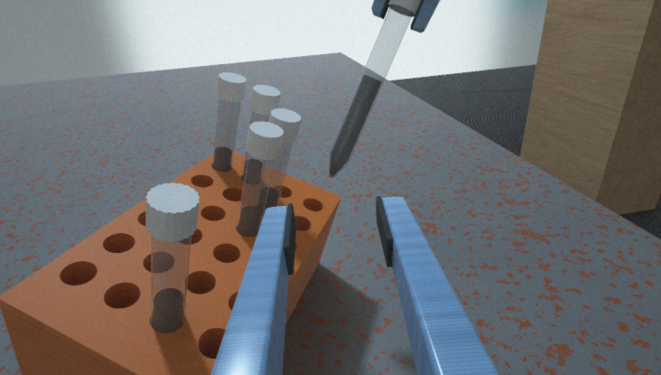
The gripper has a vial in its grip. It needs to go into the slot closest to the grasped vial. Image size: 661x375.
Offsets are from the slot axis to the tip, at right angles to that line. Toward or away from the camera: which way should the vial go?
Away from the camera
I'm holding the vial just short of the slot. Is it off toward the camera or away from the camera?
It's off toward the camera.
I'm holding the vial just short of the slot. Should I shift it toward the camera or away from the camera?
I should shift it away from the camera.
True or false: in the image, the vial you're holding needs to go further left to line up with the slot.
True
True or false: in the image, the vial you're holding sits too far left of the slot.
False
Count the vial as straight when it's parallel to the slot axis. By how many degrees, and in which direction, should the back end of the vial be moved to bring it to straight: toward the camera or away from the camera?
18°, toward the camera
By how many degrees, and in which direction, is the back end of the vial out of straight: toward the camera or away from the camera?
18°, away from the camera
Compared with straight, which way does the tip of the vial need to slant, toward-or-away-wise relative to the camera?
Away from the camera
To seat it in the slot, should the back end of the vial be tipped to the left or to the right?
left
